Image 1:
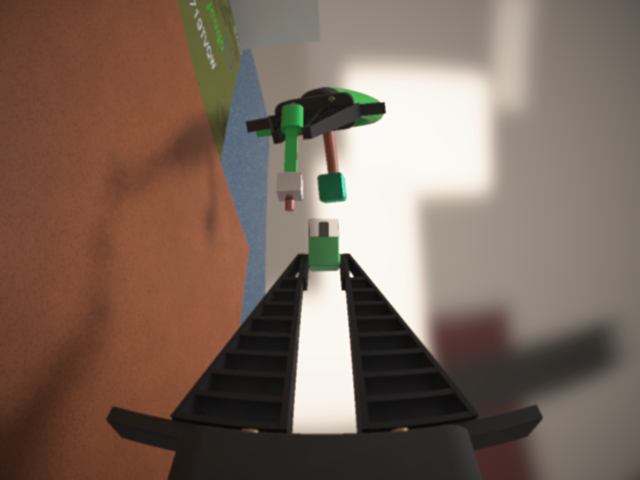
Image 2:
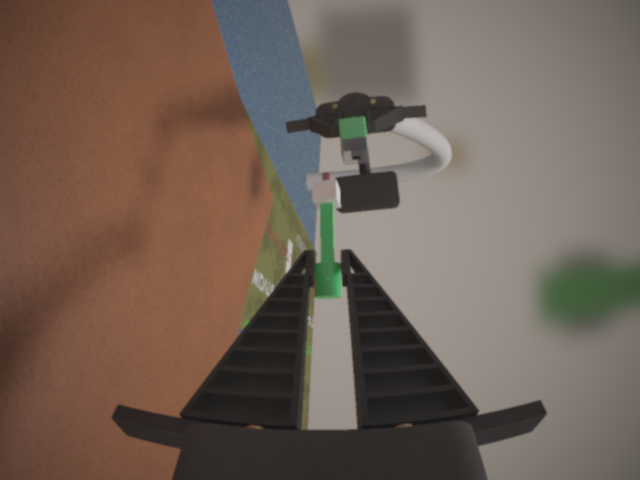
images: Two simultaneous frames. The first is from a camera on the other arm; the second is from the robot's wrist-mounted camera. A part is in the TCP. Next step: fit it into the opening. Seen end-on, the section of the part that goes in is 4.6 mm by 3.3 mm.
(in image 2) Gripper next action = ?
Shift the part 17 mm right and 5 mm toward the camera. Then push it straight in.
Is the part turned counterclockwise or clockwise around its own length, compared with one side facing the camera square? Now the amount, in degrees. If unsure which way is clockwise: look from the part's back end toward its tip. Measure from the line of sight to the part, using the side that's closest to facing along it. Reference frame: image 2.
Hard to tell from this view: probably between 1.0 deg clockwise and 52.0 deg counterclockwise. I'd look again from closer, or from another side.
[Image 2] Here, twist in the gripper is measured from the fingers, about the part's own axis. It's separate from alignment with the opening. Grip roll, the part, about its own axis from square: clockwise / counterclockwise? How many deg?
Unclear from this view: somewhere between 17.0 deg clockwise and 35.0 deg counterclockwise. I'd look again from closer, or from another side.
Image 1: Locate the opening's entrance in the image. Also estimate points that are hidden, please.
(323, 222)
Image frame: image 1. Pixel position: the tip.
(289, 210)
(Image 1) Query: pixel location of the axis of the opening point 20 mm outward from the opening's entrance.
(323, 187)
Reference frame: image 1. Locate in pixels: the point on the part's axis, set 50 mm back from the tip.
(291, 132)
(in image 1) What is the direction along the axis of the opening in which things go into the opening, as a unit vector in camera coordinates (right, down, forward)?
[0.00, 0.96, -0.28]
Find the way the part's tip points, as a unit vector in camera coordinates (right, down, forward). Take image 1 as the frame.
[0.02, 0.95, -0.31]
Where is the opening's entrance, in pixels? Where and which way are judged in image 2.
(356, 157)
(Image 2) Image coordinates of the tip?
(326, 173)
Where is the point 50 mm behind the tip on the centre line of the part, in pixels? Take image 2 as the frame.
(327, 260)
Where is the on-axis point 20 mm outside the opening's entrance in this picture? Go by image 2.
(359, 190)
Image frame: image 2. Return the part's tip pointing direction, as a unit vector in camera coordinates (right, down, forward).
[-0.01, -0.94, 0.33]
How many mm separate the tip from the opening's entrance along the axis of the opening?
6 mm
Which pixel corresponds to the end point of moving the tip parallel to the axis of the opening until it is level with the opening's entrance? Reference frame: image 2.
(325, 164)
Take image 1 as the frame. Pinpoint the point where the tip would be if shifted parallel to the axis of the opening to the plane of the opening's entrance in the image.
(289, 221)
